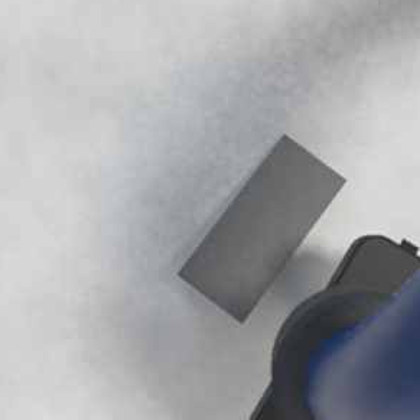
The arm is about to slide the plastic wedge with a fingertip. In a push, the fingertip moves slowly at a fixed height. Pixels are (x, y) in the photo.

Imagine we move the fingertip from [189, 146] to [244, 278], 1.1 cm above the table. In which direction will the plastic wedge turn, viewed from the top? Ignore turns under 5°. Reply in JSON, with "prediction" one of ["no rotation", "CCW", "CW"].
{"prediction": "CCW"}
